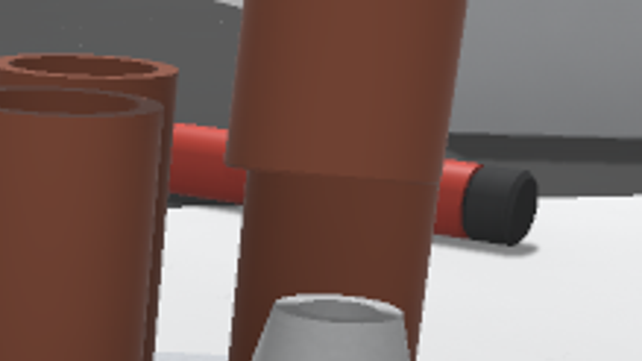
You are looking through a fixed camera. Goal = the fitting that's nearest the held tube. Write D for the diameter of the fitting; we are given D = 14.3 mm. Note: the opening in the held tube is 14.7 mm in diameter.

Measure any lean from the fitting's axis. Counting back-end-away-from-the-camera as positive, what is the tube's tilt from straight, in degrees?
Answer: 7.5 degrees
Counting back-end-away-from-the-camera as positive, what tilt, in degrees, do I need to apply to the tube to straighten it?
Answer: -7.5 degrees
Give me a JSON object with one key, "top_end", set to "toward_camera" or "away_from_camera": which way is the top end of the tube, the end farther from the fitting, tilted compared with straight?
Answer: {"top_end": "away_from_camera"}
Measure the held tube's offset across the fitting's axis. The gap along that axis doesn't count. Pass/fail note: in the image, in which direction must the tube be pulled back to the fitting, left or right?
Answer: Right
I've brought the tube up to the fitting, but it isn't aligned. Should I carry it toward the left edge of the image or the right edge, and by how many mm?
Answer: The right edge, 1.9 mm
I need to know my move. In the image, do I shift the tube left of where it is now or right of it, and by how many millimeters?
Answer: Right of it, 1.9 mm
